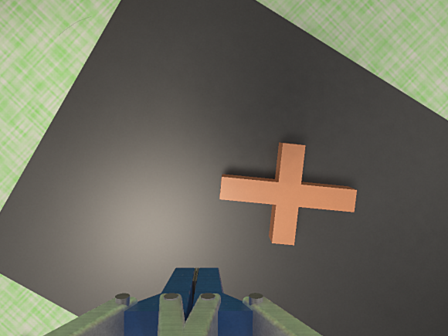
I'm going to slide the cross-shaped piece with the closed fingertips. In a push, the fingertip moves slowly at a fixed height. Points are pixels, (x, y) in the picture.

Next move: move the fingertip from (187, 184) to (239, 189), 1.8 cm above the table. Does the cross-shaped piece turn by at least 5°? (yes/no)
no

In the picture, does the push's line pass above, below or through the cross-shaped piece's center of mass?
Through it

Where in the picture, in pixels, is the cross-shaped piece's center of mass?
(286, 192)

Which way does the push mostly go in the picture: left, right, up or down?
right
